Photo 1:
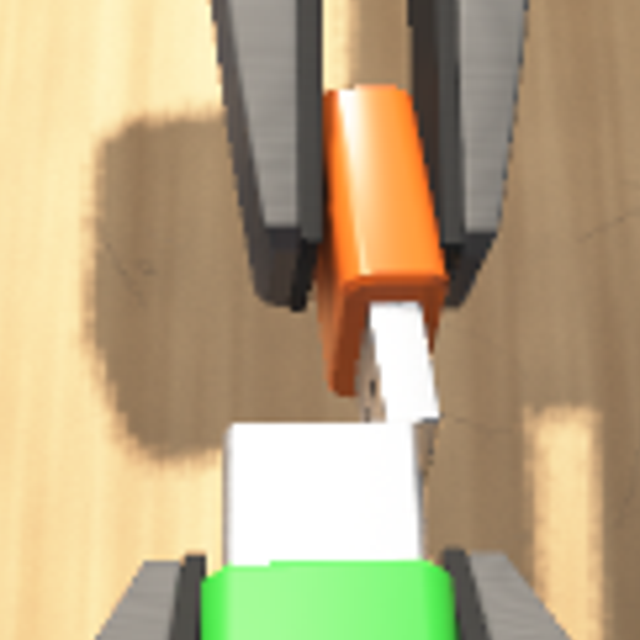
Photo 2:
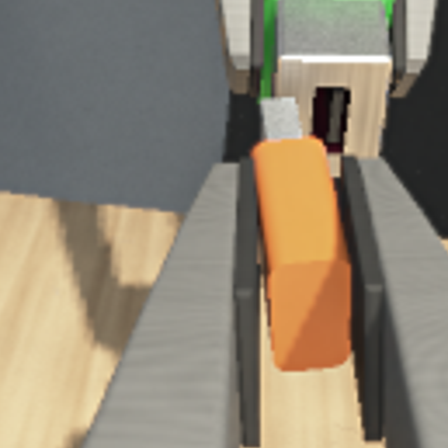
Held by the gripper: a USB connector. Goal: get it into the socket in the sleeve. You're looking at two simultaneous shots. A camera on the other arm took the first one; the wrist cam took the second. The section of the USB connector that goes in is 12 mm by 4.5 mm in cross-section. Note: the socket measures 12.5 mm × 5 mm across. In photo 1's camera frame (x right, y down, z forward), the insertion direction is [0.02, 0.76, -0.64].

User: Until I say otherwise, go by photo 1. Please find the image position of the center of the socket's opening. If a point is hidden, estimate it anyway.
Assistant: [321, 506]
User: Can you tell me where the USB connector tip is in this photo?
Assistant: [405, 461]
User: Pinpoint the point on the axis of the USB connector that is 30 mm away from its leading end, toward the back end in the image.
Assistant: [360, 183]
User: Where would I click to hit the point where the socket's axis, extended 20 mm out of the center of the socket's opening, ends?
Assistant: [315, 323]
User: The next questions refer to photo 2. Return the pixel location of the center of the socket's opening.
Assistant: [329, 121]
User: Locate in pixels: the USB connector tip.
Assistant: [278, 133]
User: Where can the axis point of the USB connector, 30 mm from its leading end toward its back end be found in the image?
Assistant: [307, 296]
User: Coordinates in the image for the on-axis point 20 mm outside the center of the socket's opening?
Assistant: [337, 232]
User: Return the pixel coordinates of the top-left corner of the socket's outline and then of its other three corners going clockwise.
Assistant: [314, 86], [351, 87], [343, 154], [308, 153]
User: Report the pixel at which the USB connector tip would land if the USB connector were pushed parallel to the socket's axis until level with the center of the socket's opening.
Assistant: [278, 114]
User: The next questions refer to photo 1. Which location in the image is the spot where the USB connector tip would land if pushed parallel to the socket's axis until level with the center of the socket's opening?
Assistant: [408, 497]
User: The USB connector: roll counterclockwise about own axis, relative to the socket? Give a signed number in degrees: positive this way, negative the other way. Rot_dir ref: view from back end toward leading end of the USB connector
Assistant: 4.2
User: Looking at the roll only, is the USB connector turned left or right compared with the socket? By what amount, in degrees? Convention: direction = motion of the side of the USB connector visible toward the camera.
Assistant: right, 4.2°
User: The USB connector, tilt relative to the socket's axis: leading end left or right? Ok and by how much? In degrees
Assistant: right, 4.4°
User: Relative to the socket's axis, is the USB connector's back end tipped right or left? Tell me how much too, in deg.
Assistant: left, 4.4°
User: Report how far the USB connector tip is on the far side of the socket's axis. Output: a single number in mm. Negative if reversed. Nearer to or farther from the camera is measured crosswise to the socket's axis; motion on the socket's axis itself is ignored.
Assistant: -1
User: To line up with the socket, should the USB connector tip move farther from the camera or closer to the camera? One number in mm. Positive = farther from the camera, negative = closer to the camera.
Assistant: 1
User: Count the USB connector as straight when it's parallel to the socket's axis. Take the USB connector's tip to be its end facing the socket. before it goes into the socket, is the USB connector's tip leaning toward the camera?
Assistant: no
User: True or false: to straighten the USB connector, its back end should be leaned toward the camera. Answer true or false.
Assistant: false
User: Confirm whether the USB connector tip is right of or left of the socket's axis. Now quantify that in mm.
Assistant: right, 7 mm
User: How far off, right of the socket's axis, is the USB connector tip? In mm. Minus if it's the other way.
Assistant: 7
